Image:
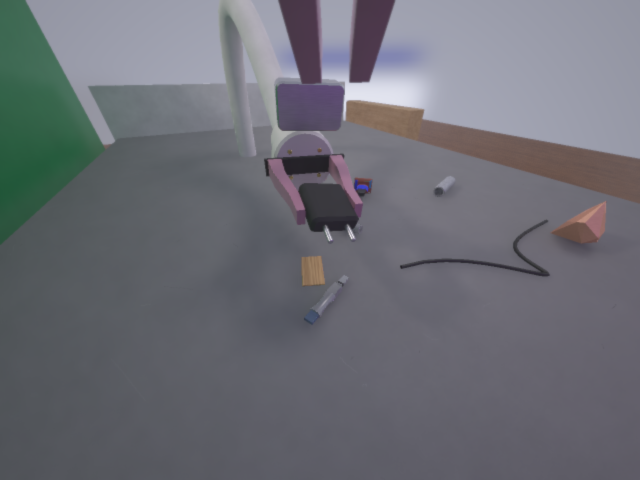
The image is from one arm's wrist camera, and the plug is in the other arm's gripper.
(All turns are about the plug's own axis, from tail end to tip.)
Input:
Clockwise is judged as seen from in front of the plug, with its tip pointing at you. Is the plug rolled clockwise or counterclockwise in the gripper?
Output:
Clockwise
